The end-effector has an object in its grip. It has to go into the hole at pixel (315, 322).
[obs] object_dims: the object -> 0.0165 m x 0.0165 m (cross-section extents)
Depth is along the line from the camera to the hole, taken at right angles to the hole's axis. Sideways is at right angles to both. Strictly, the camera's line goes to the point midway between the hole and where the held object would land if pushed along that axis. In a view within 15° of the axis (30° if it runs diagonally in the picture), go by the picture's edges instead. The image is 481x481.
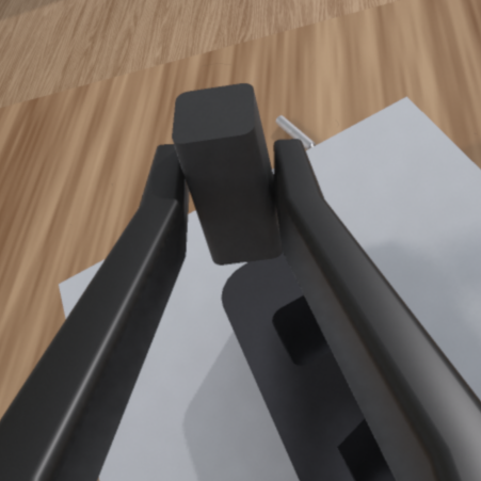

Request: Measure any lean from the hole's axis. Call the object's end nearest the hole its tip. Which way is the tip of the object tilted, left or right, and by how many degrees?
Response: Left, 8.8 degrees
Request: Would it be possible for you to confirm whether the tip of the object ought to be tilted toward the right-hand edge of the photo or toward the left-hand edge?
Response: It ought to be tilted toward the right-hand edge.
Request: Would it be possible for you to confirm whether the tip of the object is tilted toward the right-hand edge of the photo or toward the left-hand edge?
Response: It is tilted toward the left-hand edge.
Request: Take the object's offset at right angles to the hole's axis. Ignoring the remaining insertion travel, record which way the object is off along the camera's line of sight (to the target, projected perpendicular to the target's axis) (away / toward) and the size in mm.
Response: Away, 14.1 mm
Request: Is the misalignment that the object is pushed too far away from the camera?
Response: Yes
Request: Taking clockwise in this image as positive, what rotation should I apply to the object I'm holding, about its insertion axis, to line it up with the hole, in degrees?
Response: -20.0°
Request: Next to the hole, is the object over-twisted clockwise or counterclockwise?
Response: clockwise
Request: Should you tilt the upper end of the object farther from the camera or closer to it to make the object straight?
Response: farther
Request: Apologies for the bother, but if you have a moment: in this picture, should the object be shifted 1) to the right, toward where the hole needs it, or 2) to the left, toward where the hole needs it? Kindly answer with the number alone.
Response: 1
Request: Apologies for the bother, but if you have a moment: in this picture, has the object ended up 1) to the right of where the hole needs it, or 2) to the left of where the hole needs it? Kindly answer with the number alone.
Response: 2
